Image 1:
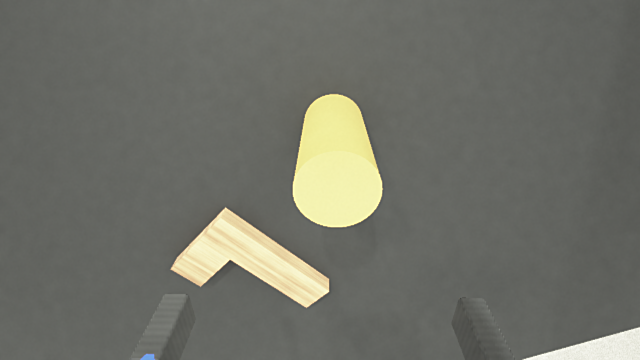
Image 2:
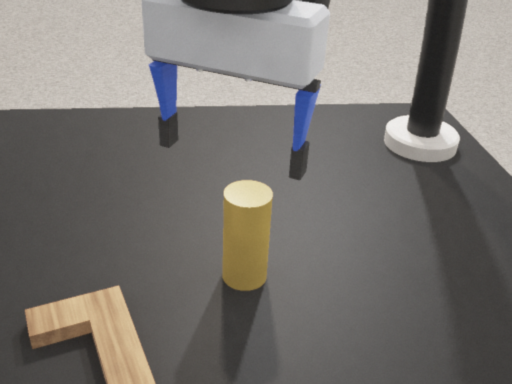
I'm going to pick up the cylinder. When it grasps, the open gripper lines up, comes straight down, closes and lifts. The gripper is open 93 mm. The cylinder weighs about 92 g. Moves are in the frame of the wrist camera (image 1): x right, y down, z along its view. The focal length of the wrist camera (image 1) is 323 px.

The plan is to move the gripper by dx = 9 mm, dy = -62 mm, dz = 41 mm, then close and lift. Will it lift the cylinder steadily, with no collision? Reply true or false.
true
